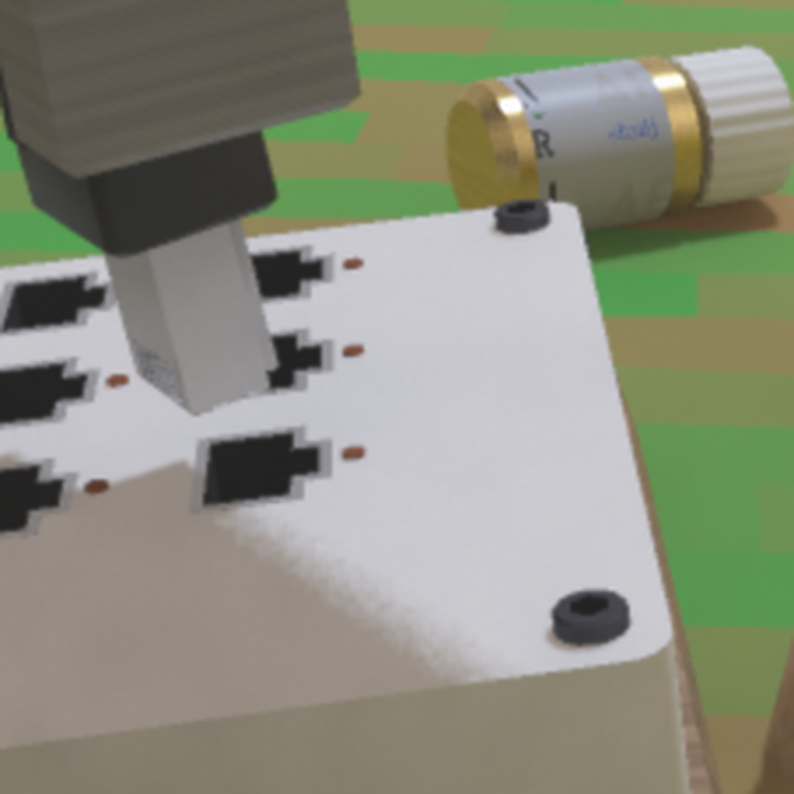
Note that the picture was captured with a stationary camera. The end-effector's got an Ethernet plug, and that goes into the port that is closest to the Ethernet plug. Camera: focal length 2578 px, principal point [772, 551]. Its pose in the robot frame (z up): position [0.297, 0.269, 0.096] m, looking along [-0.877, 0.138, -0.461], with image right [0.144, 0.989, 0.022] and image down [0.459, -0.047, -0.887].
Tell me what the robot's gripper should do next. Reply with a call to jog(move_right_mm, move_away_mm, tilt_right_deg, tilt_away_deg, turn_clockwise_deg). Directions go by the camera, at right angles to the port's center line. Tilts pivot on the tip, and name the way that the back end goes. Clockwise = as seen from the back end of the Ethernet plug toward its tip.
jog(2.3, -0.4, 4, -1, 26)
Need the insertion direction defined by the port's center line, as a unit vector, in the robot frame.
[0.00, 0.10, -1.00]
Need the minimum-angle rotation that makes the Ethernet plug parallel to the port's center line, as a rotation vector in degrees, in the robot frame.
[-4, 0, 0]
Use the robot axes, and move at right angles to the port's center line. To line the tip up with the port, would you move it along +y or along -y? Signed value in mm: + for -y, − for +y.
-2.3
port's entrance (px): [249, 468]
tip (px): [203, 383]
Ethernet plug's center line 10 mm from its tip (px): [172, 267]
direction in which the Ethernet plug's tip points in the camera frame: [0.14, 0.87, 0.47]
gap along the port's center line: 7.9 mm
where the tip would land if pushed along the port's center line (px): [220, 471]
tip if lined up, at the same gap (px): [232, 380]
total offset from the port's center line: 2.3 mm
